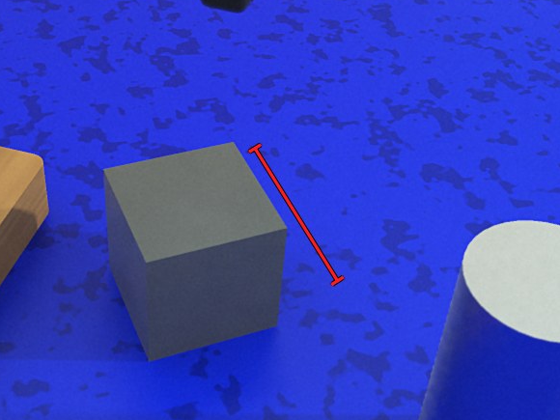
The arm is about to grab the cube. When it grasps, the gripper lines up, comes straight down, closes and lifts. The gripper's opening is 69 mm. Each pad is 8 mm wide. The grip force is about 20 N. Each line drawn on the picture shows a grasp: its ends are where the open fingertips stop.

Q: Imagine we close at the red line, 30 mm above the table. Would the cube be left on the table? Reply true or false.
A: true
